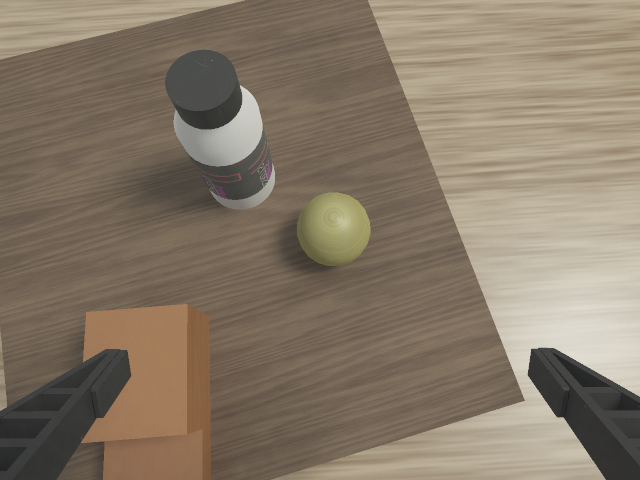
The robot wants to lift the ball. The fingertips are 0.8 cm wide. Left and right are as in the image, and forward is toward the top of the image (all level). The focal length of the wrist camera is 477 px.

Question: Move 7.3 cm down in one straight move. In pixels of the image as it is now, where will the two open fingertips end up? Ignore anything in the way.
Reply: [202, 370] and [454, 370]

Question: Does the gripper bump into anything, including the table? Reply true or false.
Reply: false
